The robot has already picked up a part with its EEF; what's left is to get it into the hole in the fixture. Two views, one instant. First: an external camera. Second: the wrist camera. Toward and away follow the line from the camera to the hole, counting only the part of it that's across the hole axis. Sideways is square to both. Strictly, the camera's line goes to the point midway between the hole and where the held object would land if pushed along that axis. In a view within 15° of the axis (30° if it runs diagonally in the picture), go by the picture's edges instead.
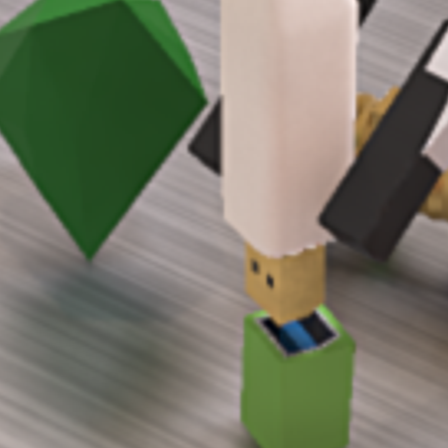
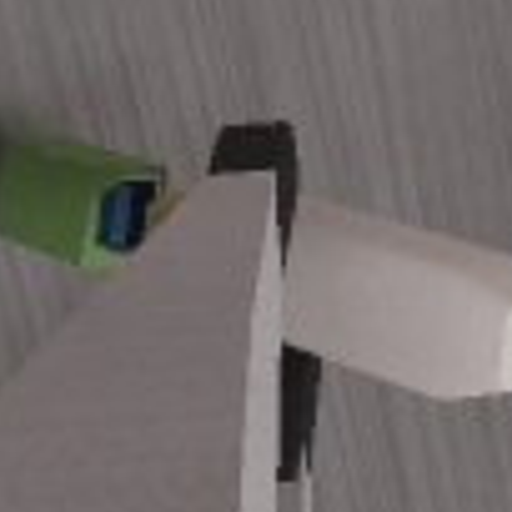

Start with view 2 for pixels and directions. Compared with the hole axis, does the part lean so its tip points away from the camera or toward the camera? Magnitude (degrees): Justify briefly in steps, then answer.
If it were straight, the part would be seen about 43° from end-on
It's seen about 45° from end-on
Its back end leans 45 - 43 = 2° away from the camera, so its tip points toward the camera
Answer: Toward, 2 degrees
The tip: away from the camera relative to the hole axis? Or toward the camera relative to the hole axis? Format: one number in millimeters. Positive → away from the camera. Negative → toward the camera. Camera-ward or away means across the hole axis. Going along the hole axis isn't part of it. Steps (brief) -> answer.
View 2: tip at (168, 226), hole at (125, 216)
View 1: tip at (287, 301), hole at (299, 330)
Let g be the gap along the axis, d the offset away from view 2's camera, and s the offset downward in view 2
s ≈ -0.4 mm
In view 2 it looks 4.7 mm out along the axis: 0.66 g + 0.75 d = 4.7
In view 1 it looks 3.5 mm out along the axis: 0.81 g - 0.14 d + 0.58 s = 3.5
Solving: g = 4.9 mm, d = 1.9 mm
Answer: 1.9
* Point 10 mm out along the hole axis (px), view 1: (303, 266)
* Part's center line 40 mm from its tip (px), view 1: (288, 26)
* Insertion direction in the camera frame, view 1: [-0.09, 0.80, 0.59]
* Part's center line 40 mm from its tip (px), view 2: (450, 317)
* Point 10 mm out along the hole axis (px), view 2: (184, 236)
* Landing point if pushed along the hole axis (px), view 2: (139, 216)
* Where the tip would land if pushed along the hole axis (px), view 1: (286, 333)
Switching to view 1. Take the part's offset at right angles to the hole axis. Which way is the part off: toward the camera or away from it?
Toward the camera, 0.9 mm.
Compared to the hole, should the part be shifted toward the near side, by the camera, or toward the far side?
Toward the far side, 0.9 mm.
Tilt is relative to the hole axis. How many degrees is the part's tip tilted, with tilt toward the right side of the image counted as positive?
2°
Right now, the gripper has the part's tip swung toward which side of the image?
Right
